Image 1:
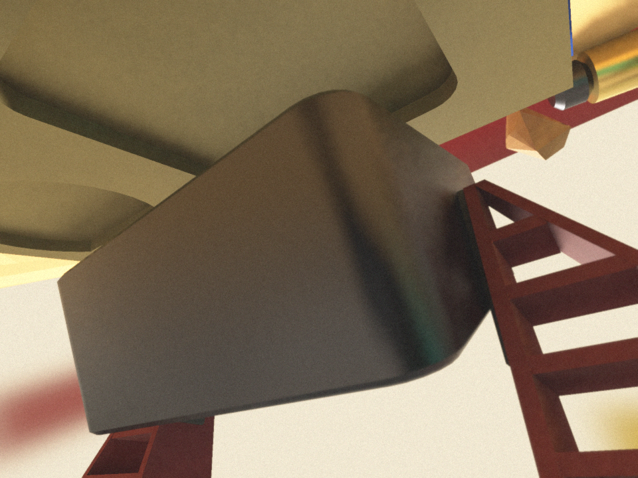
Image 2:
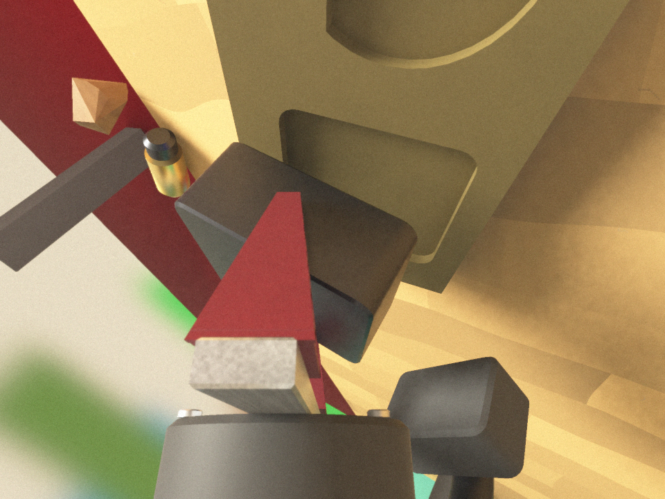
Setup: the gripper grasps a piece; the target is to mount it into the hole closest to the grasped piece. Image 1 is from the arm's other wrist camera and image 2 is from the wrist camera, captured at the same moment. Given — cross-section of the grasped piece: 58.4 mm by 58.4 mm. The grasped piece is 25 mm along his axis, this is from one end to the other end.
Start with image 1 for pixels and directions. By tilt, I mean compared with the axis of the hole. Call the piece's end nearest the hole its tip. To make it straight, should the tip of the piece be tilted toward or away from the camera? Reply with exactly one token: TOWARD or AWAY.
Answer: AWAY
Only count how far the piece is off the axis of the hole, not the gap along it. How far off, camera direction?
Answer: 8.1 mm too far from the camera.
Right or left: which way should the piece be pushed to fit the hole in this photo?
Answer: It should be pushed to the left.
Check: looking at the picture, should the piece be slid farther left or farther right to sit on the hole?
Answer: Farther left
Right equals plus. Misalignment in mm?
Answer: 4.3 mm
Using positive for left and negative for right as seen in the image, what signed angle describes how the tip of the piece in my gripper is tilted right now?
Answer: 11°
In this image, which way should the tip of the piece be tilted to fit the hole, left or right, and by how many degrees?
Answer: Right, 11 degrees
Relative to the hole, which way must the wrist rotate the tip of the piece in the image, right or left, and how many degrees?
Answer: Right, 11 degrees
